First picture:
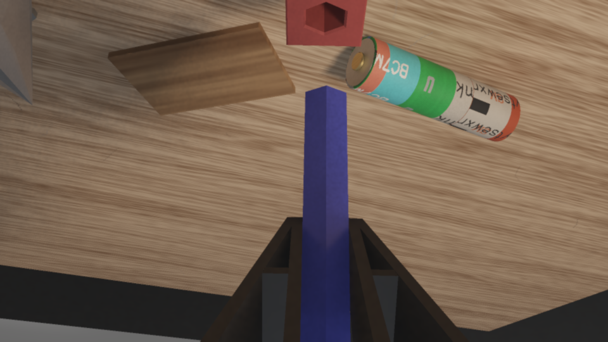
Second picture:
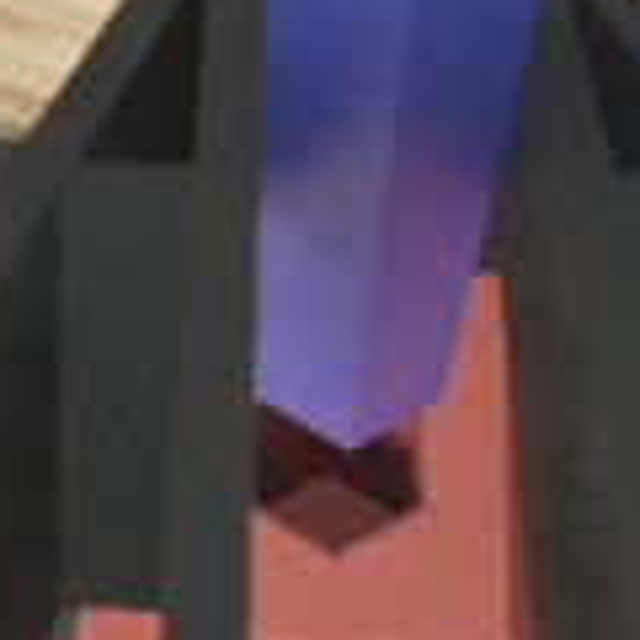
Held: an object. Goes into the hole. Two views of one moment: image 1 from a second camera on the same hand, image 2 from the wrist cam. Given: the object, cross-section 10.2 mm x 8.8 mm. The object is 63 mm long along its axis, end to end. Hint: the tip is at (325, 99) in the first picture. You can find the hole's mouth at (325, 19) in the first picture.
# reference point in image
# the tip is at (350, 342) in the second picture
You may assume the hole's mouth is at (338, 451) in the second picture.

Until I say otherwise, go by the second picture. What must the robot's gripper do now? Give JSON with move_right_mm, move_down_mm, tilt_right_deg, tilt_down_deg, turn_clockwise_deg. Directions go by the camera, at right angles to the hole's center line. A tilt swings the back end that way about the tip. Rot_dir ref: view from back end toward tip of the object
{"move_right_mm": 0.1, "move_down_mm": 0.1, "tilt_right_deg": 0, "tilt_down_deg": 0, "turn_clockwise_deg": 0}
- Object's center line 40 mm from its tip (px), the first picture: (324, 276)
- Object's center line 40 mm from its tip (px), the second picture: (385, 56)
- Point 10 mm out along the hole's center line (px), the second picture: (344, 406)
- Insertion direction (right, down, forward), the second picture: [-0.01, 0.44, 0.90]
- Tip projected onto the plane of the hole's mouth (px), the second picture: (337, 450)
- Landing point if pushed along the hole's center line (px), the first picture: (325, 19)
